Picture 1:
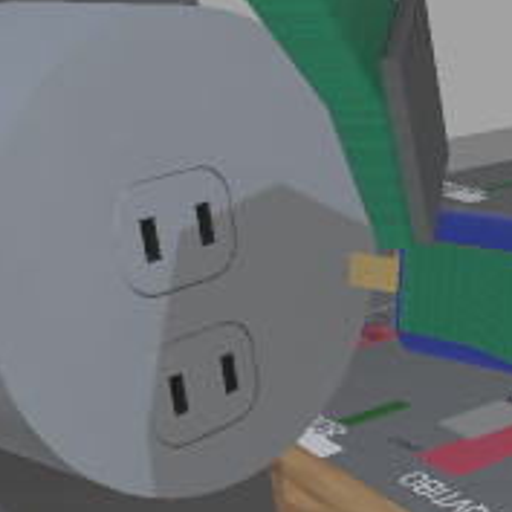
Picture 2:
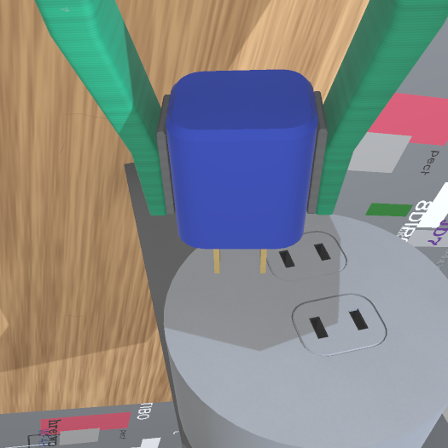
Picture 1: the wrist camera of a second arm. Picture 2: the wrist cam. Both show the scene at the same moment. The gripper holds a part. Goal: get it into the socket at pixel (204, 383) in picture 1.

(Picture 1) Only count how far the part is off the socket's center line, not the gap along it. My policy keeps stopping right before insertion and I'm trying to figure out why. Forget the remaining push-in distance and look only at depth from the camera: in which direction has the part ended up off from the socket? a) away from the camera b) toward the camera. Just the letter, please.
a

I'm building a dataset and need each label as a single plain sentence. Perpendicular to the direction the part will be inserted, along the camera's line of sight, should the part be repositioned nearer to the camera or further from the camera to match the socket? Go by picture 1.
It should be repositioned nearer to the camera.

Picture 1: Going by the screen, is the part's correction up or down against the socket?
The correction is down on the screen.

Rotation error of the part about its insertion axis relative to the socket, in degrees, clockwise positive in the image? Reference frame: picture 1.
+15.5

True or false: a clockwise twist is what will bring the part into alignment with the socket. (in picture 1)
False

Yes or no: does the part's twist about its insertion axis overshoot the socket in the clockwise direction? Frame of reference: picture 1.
Yes
